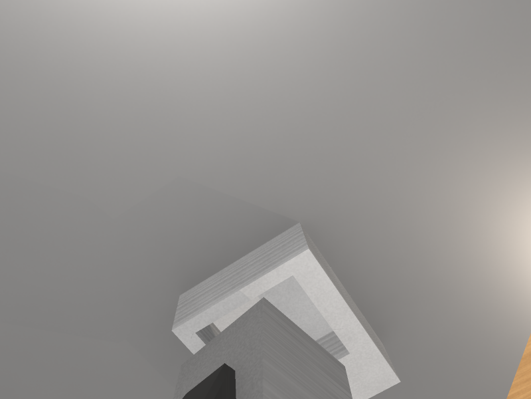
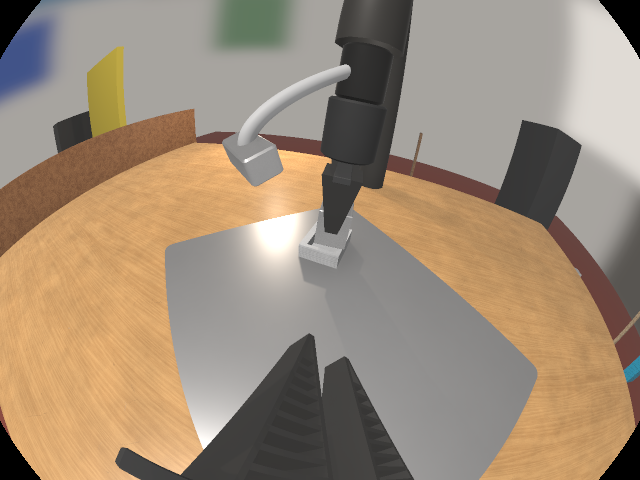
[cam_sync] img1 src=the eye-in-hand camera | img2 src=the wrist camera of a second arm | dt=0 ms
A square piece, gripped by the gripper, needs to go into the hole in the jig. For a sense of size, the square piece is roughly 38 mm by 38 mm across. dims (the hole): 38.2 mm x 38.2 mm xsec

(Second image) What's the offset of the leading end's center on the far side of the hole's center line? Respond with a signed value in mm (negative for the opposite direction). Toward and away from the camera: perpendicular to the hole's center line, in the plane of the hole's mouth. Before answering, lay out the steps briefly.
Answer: The second image: leading end at (330, 237), hole at (326, 240)
The first image: leading end at (263, 363), hole at (274, 343)
Let g be the gap along the axis, d the offset away from the second image's camera, and s the offset to the right in the second image
s ≈ 5.4 mm
In the second image it looks 3.8 mm out along the axis: 0.81 g + 0.59 d - 0.01 s = 3.8
In the first image it looks -4.5 mm across the axis (right is positive): 0.67 d - 0.75 s = -4.5
Solving: g = 5.2 mm, d = -0.7 mm
=> -0.7

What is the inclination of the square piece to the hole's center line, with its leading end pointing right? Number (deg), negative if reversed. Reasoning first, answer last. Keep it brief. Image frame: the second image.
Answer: Leading end at (330, 237)
10 mm back along its center line: (332, 231)
If it were straight, that would be at (331, 231)
The difference has a component of 0.5 px right
At about 0.79 px/mm, that's 0.5 / 0.79 = 0.6 mm
Its rear end leans asin(0.6 / 10) = 3° that way, so its leading end points left
=> -3

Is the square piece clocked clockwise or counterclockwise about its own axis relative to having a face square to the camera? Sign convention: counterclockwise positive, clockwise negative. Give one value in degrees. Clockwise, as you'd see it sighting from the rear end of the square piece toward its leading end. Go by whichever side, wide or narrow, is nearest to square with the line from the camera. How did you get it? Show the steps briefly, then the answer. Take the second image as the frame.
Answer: Across its leading end, its midline runs from (317, 234) to (344, 240)
Square to the camera, that would run from (317, 234) to (344, 240)
So it's rolled about 0°
=> 0

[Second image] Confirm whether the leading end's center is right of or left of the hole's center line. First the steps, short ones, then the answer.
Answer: Leading end at (330, 237), hole at (326, 240)
Gap along the axis ≈ 5.2 mm
Pushed straight in, it lands at (330, 241)
Its miss has a component of 4.1 px right
Scale that way ≈ 0.77 px/mm
Offset = 4.1 / 0.77 = 5.3 mm
=> Right

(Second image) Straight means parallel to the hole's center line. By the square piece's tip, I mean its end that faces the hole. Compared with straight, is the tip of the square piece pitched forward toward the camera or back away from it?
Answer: The tip is pitched back away from the camera.

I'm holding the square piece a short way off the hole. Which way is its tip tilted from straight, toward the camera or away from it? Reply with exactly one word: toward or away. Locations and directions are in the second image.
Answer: away

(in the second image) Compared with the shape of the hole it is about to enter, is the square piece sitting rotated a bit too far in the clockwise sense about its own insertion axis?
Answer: No
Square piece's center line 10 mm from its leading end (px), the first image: (262, 387)
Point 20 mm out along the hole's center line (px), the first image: (280, 389)
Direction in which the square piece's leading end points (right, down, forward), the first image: [0.00, -0.38, 0.93]
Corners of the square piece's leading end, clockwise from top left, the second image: (319, 227), (345, 232), (343, 249), (314, 243)
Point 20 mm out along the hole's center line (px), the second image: (327, 227)
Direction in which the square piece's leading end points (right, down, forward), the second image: [-0.15, 0.78, 0.61]
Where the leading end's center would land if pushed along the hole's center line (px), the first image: (262, 352)

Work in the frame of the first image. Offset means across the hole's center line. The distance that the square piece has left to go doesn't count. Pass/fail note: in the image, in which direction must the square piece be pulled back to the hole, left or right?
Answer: Right

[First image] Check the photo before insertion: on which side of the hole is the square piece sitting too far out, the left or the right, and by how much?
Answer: The left, 4.4 mm
